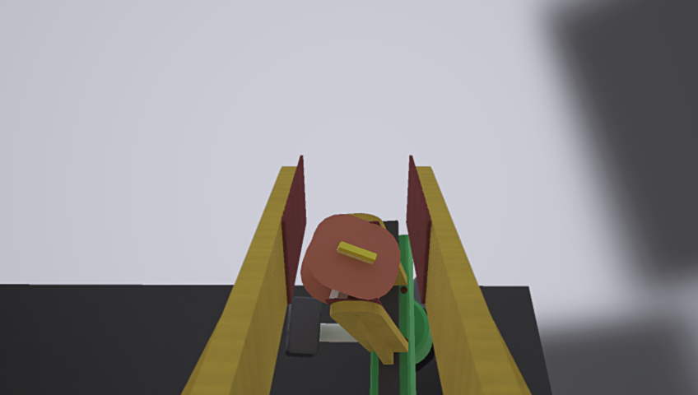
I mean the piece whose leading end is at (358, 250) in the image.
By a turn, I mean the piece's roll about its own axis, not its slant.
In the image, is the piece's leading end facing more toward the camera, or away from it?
Toward
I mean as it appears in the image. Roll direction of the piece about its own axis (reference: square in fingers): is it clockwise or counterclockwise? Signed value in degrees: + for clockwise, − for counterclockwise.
+13.9
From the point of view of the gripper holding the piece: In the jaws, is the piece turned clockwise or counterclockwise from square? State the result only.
Counterclockwise
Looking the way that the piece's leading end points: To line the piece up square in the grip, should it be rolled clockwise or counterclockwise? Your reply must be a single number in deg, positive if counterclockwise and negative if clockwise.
-13.9
